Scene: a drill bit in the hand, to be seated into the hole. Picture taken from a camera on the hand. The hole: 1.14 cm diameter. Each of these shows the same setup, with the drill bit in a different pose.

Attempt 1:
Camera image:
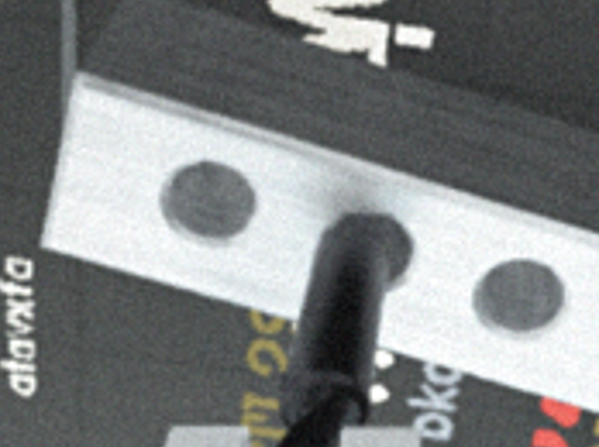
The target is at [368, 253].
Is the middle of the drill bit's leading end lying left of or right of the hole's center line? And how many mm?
2.0 mm left
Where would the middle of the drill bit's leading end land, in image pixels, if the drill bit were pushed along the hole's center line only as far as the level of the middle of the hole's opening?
[354, 243]
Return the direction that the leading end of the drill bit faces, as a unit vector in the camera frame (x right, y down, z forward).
[0.05, -0.51, 0.86]

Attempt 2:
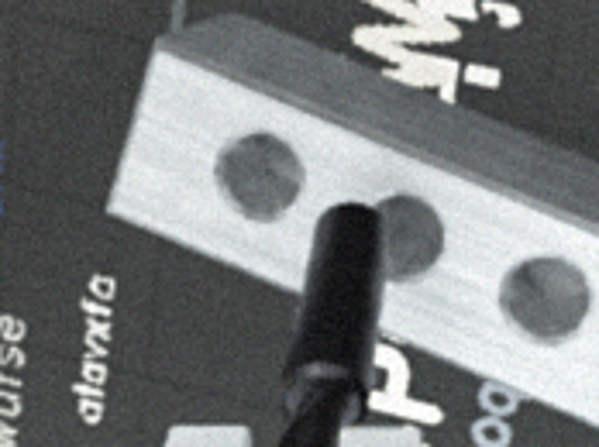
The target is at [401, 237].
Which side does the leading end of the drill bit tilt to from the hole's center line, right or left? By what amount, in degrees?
9.5° left
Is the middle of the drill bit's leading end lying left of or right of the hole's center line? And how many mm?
3.4 mm left
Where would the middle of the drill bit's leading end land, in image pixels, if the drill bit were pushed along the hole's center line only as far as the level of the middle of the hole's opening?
[376, 208]
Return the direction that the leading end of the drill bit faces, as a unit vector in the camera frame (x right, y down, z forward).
[0.05, -0.57, 0.82]

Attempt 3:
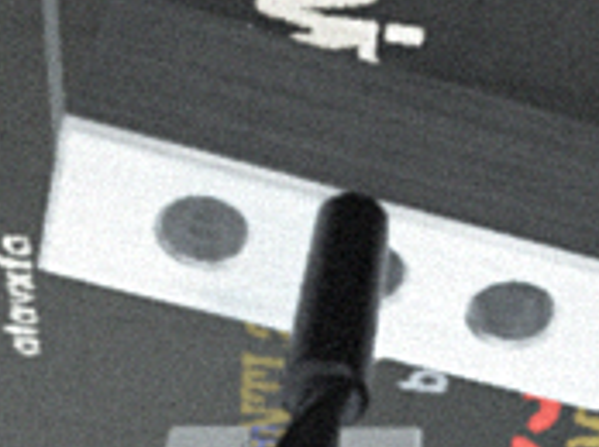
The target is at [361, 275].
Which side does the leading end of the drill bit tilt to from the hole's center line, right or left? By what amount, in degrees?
1.2° right
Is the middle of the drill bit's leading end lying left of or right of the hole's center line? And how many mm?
1.9 mm left
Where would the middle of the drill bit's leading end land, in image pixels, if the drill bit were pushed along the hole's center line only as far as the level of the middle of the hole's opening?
[354, 215]
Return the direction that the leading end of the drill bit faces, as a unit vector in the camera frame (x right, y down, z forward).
[0.05, -0.59, 0.80]

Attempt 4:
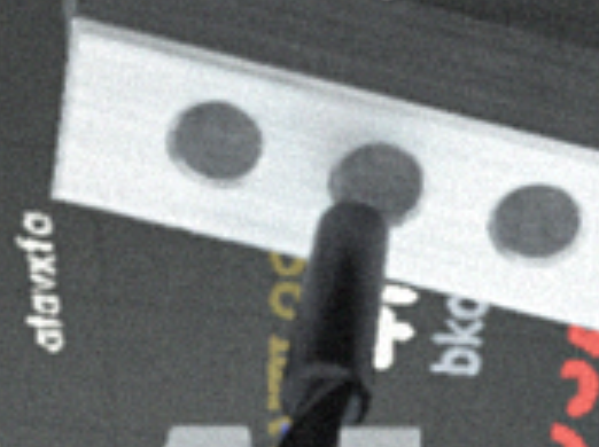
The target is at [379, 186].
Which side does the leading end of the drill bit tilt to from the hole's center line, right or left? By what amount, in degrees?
0.0°
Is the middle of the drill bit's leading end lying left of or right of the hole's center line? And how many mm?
2.3 mm left
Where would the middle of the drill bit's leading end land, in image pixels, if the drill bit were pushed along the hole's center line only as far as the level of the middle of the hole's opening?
[357, 208]
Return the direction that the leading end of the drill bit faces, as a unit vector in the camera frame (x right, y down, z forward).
[0.05, -0.57, 0.82]

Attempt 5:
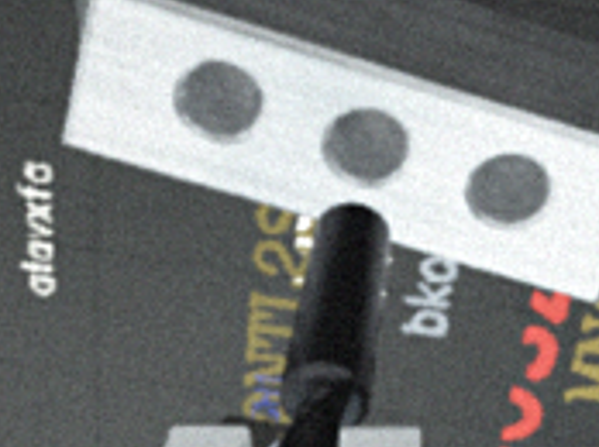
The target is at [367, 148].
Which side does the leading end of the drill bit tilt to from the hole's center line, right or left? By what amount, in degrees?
0.0°
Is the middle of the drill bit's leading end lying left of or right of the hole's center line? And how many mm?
0.0 mm
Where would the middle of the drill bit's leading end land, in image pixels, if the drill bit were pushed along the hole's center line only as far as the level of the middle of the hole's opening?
[367, 148]
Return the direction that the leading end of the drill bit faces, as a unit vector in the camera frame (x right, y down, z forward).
[0.05, -0.57, 0.82]

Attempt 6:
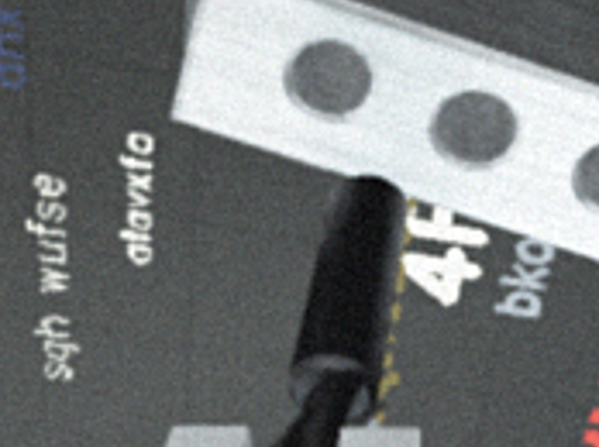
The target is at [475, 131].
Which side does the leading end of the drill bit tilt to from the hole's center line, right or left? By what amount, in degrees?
1.6° left
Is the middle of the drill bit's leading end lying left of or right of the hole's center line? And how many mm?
11.6 mm left
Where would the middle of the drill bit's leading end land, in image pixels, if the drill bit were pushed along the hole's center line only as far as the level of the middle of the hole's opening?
[393, 110]
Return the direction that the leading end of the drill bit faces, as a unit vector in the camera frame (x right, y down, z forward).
[0.09, -0.64, 0.76]

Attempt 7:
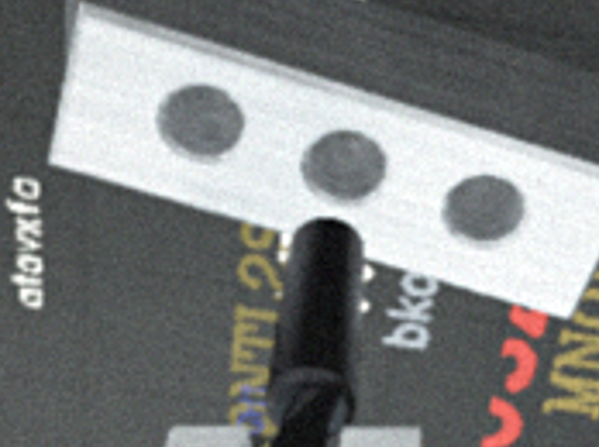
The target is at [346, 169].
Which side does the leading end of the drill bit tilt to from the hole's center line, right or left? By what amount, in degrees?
2.7° left
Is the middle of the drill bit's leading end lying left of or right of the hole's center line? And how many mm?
0.5 mm left
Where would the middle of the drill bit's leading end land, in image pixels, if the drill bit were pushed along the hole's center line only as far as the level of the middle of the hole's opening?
[345, 153]
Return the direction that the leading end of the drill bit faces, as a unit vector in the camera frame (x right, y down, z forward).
[0.00, -0.53, 0.85]

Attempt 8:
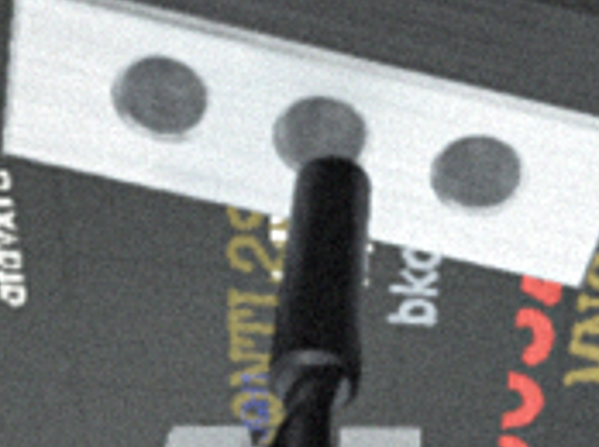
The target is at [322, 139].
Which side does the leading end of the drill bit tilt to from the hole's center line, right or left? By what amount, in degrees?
2.9° left
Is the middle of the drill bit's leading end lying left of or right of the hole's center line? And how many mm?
2.3 mm right
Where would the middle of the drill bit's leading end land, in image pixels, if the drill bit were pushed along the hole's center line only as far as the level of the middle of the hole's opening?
[342, 132]
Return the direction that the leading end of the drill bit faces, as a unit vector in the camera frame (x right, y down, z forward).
[0.02, -0.69, 0.73]
